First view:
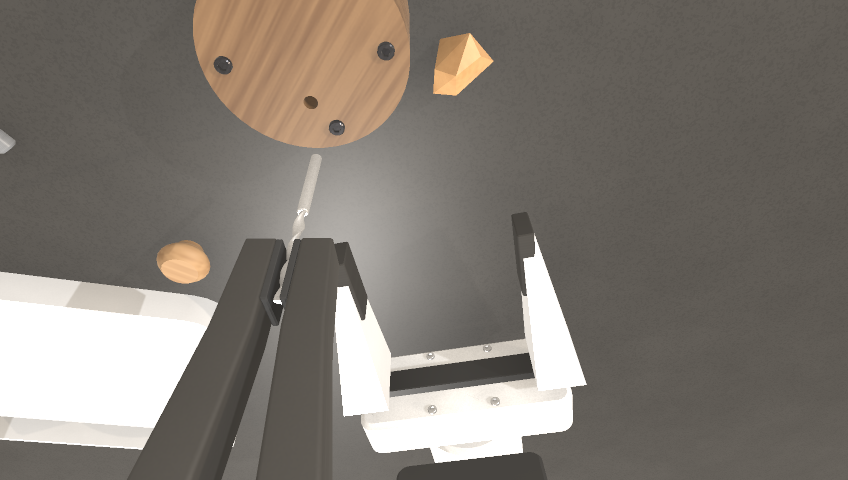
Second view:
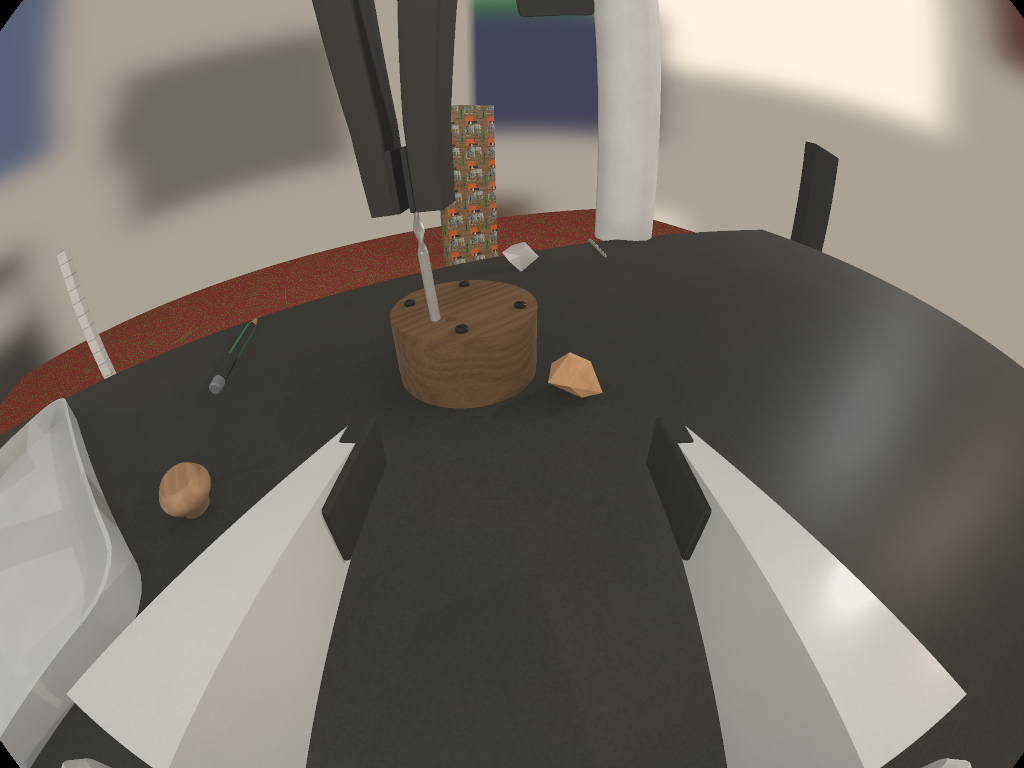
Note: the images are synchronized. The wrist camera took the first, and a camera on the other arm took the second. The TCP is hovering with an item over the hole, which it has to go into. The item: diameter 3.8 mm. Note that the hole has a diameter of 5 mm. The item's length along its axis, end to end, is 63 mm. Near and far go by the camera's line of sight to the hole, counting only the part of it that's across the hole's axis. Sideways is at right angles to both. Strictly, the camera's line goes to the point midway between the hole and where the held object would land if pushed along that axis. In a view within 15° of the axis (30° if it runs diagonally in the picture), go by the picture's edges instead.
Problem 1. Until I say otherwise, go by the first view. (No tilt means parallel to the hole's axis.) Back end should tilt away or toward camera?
toward

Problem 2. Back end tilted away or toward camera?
away

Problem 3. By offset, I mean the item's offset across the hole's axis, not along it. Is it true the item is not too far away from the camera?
No

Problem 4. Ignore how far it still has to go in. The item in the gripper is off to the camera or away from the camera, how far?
Away from the camera, 15.9 mm.

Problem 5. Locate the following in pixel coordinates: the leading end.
(316, 157)

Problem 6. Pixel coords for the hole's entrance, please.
(310, 102)

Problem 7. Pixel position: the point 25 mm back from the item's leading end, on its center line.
(304, 205)

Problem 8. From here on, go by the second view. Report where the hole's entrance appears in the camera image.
(450, 319)

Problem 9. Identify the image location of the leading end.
(435, 319)

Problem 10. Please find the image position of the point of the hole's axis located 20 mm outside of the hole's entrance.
(446, 275)

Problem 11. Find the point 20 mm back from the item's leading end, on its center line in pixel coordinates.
(426, 272)

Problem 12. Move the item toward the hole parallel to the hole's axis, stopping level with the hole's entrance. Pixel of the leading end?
(438, 338)

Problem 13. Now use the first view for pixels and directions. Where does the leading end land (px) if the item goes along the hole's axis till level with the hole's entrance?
(319, 145)
